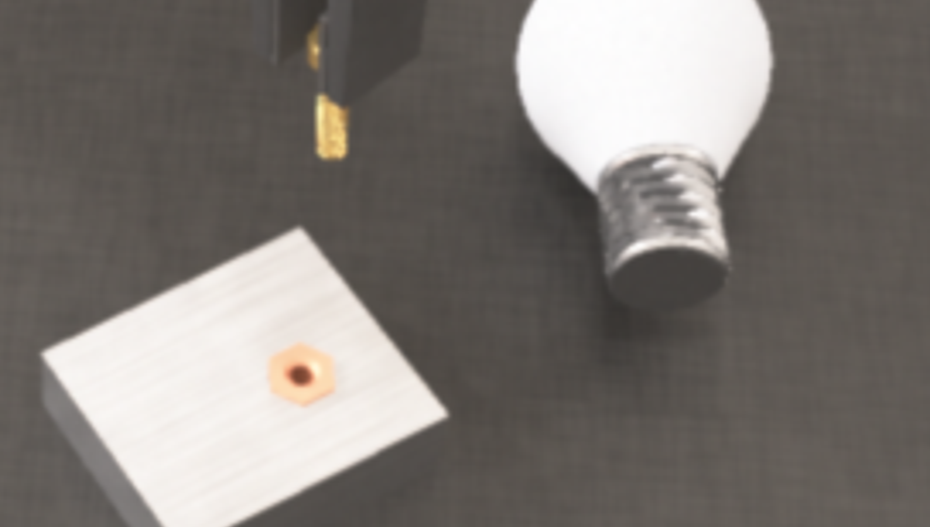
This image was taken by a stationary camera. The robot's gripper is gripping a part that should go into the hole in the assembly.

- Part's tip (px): (332, 149)
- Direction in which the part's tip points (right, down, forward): [0.06, 0.66, 0.74]
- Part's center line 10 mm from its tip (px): (333, 111)
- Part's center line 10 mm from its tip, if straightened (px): (335, 115)
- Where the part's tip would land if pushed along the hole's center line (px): (309, 393)
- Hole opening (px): (301, 372)
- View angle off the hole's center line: 34°
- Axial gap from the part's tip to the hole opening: 81 mm
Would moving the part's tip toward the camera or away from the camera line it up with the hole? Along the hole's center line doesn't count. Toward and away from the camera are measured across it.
Away
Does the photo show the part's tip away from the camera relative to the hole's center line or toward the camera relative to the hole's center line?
Toward
